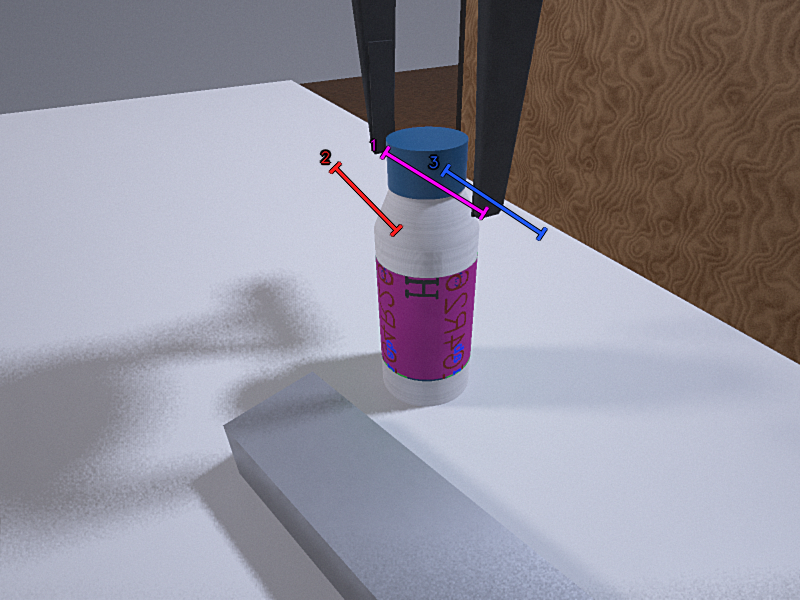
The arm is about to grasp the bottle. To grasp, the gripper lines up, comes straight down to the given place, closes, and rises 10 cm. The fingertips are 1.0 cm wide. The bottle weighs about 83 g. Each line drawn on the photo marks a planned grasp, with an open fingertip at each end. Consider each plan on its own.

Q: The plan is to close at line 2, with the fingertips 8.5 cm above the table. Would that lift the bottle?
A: No

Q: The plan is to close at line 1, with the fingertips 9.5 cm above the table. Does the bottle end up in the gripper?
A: Yes

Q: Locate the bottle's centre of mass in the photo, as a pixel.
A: (426, 286)
